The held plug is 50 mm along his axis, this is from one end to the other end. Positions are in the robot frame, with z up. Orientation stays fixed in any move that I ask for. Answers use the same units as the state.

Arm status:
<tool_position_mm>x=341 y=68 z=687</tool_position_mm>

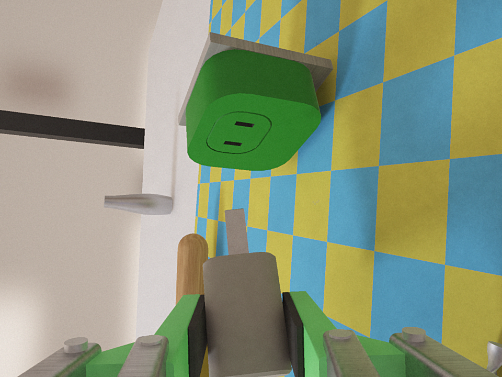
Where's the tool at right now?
x=341 y=68 z=687
